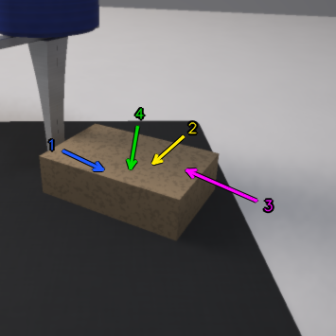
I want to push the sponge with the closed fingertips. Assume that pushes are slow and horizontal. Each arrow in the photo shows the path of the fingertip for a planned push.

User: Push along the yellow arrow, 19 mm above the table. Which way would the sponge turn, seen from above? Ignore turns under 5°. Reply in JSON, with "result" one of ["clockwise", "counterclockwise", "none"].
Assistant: {"result": "clockwise"}
